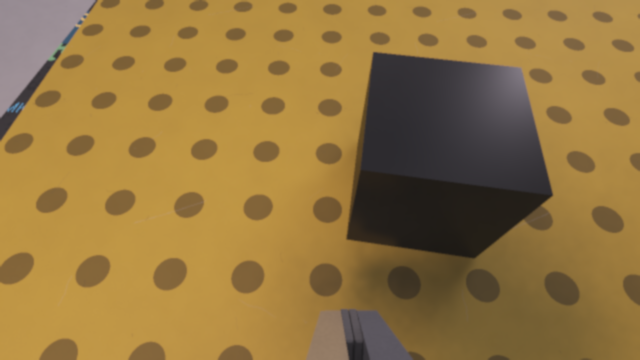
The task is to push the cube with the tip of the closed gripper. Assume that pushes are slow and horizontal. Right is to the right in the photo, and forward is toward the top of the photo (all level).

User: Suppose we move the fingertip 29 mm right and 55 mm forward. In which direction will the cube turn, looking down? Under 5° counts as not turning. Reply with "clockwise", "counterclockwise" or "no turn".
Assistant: no turn
